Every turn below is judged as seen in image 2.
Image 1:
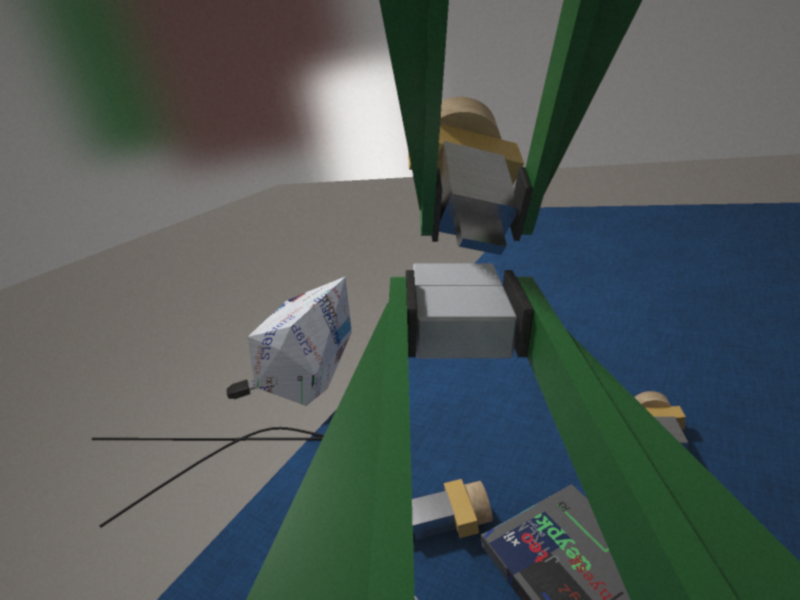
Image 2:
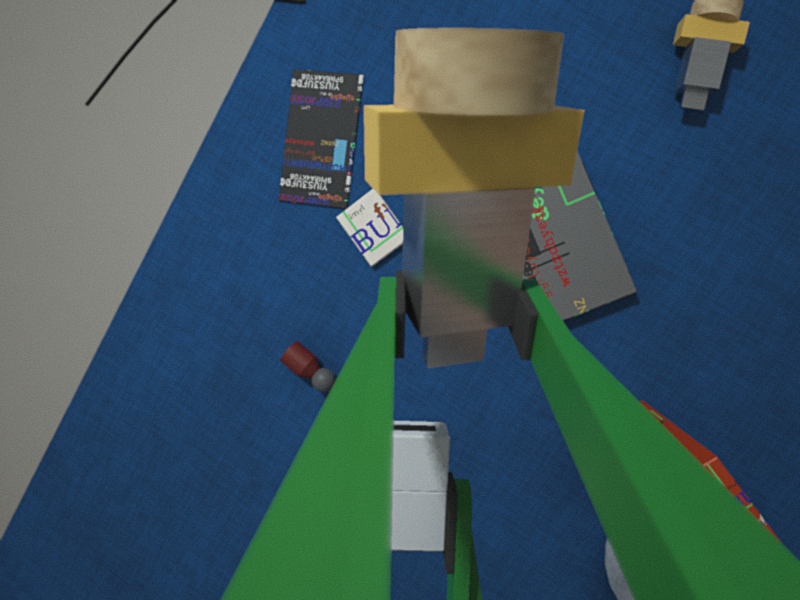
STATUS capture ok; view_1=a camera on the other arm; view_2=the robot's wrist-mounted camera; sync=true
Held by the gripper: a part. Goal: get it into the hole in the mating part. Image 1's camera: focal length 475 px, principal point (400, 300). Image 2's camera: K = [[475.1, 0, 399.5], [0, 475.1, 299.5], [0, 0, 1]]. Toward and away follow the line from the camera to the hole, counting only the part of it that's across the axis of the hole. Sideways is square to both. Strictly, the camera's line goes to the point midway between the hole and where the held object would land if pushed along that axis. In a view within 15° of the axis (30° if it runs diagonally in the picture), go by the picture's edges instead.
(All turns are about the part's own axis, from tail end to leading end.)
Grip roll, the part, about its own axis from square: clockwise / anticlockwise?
anticlockwise
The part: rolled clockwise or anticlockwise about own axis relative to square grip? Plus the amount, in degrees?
anticlockwise, 15.0°
